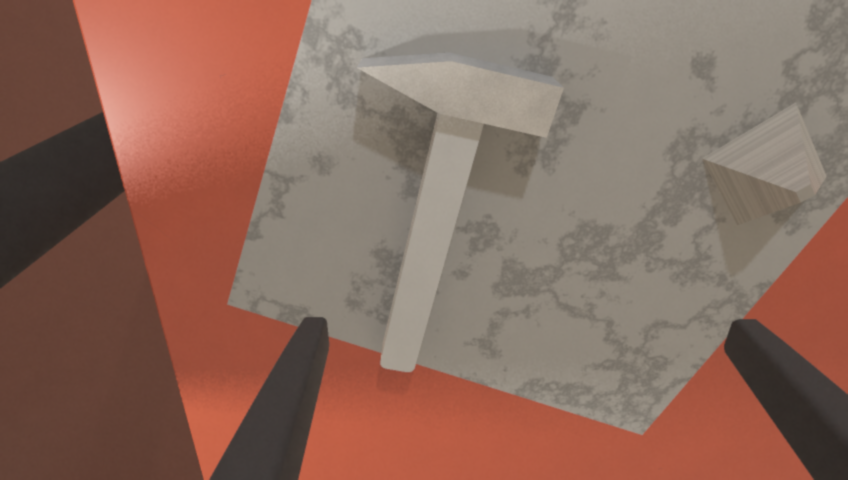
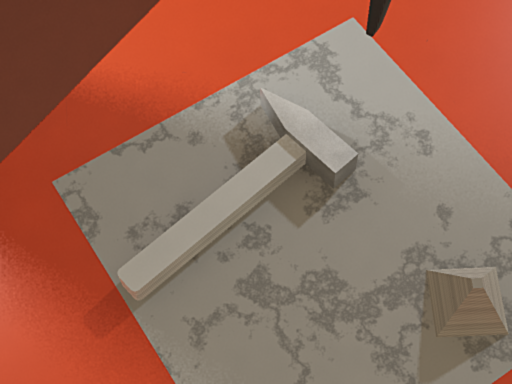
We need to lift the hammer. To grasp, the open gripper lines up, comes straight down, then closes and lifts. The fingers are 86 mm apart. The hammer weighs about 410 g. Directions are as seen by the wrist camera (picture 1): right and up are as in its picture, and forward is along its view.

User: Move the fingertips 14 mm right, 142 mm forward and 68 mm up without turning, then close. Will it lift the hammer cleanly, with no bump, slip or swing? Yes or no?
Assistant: No

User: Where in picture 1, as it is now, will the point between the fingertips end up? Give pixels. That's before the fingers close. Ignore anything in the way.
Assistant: (499, 141)
